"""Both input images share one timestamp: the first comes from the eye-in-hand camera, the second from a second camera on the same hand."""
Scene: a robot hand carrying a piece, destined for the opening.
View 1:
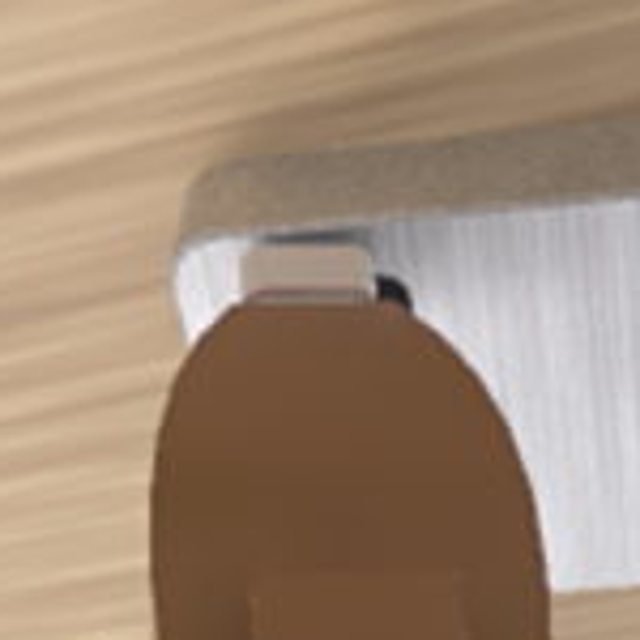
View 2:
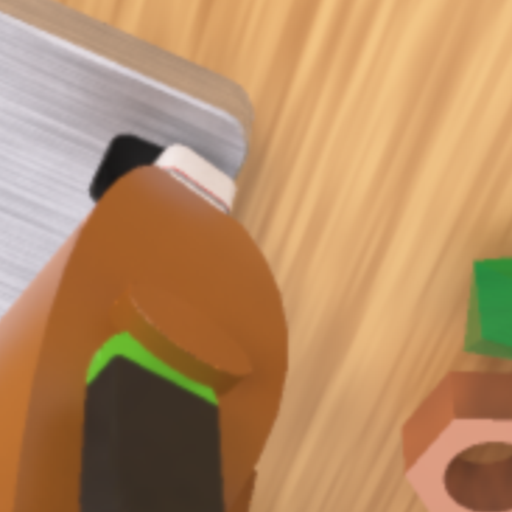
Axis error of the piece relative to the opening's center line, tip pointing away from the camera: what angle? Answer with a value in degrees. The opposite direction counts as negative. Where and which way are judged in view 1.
-2.4
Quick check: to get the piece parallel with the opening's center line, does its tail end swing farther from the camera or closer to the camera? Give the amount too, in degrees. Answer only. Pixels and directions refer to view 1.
2.4° closer
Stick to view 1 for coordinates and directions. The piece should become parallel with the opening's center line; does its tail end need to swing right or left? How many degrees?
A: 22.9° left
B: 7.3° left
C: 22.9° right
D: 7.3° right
B
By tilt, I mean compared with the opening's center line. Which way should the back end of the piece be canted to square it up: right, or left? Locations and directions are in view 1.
It should be canted left.
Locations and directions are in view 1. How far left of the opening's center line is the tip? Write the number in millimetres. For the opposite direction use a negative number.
4
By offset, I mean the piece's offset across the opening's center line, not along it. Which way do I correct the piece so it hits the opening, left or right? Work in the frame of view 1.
right
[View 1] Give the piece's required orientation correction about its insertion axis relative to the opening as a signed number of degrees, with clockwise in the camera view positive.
-11.4°
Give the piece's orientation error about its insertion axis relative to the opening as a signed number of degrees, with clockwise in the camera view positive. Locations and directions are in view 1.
11.4°
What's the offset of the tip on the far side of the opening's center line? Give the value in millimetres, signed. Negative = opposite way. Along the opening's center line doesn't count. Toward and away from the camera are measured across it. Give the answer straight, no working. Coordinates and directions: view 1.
-6
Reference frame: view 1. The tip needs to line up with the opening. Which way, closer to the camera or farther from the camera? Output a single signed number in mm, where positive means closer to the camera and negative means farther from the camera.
-6
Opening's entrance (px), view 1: [346, 336]
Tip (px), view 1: [303, 295]
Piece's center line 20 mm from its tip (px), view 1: [316, 441]
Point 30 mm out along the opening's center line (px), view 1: [329, 548]
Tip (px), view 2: [186, 187]
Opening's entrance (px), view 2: [140, 181]
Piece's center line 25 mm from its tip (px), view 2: [151, 285]
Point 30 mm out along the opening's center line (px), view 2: [116, 287]
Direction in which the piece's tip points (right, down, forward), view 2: [0.24, -0.63, 0.74]
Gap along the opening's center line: 2 mm
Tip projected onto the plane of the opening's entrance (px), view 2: [186, 182]
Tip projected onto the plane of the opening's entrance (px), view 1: [304, 285]
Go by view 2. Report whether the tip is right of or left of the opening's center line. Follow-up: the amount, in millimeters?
7 mm right
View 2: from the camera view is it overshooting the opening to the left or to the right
to the right
